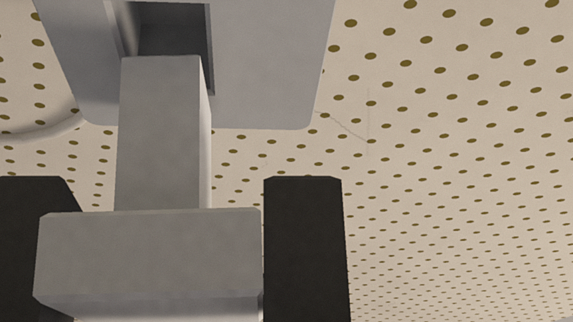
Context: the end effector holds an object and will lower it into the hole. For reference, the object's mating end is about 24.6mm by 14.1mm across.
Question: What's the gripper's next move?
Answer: Tilt the object's tail end 3° to the left and 5° nearer to the camera, pivoting on its tip. Roll it 2° clockwise, as seen from its tail end. Shift the object 0.0016 m to the left and 0.0071 m nearer to the camera. Then guide it straight in.

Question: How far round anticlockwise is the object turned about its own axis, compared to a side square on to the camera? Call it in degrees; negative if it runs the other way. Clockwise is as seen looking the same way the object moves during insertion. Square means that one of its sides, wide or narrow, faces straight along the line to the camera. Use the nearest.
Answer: +9

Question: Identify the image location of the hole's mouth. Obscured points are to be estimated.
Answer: [165, 53]

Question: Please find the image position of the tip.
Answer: [170, 86]

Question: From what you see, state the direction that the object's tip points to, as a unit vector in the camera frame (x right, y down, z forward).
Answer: [-0.03, -0.94, 0.34]

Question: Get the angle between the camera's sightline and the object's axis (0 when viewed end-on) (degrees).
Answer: 62°

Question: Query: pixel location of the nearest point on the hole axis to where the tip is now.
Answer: [164, 64]

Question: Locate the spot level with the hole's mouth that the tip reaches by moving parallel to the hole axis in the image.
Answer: [171, 75]
